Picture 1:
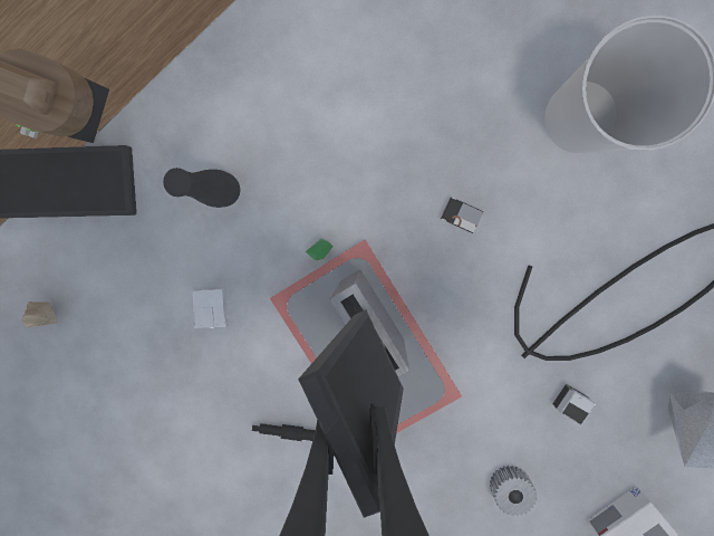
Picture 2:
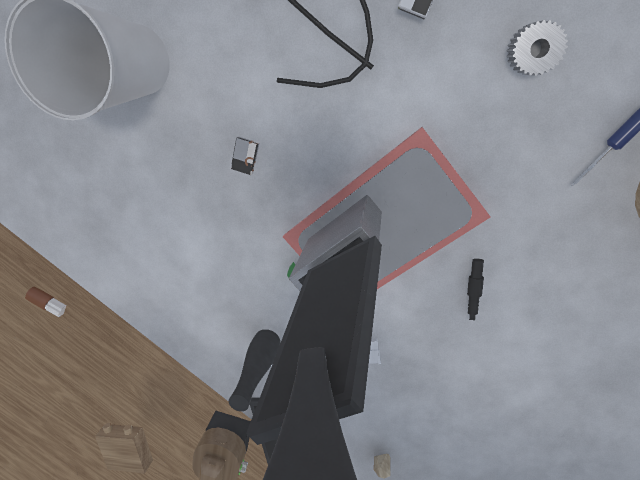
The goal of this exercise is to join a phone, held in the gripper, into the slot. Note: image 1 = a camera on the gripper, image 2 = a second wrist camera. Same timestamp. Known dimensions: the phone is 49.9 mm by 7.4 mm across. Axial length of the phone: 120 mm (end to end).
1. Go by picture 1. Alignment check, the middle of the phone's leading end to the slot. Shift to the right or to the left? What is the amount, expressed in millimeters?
left, 5.7 mm
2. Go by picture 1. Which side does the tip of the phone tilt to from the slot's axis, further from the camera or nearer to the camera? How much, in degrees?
further, 2 degrees
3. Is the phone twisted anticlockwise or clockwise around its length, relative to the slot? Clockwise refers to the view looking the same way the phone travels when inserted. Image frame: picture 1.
clockwise
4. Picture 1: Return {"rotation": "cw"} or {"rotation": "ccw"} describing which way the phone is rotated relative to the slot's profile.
{"rotation": "cw"}
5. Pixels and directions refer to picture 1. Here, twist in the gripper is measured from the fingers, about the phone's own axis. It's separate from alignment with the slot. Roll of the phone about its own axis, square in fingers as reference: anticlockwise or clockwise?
anticlockwise
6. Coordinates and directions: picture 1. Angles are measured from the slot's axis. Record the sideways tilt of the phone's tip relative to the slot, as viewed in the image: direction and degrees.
Right, 6°
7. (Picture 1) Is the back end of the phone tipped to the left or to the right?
left
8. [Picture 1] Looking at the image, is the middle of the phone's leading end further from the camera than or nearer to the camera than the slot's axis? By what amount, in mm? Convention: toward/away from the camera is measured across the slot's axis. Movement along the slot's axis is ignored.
further, 8.4 mm
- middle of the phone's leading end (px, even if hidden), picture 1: (379, 350)
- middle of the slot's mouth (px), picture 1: (369, 334)
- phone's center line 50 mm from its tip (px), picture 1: (368, 378)
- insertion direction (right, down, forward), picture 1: [0.06, -0.11, 0.99]
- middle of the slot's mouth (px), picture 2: (331, 264)
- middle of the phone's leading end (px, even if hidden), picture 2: (343, 257)
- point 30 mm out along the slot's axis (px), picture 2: (324, 287)
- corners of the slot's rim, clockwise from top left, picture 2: (297, 280), (359, 236), (368, 247), (306, 289)
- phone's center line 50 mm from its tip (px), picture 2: (330, 307)
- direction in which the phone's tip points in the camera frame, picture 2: [0.20, -0.48, 0.86]
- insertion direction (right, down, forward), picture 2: [0.18, -0.38, 0.91]
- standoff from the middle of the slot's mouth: 2.5 mm
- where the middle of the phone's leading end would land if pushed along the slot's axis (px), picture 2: (344, 255)
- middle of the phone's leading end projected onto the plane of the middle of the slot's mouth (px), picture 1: (379, 349)
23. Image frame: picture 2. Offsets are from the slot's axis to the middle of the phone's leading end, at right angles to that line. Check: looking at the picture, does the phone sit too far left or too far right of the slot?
Too far right
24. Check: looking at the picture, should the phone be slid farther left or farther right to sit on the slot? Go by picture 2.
Farther left
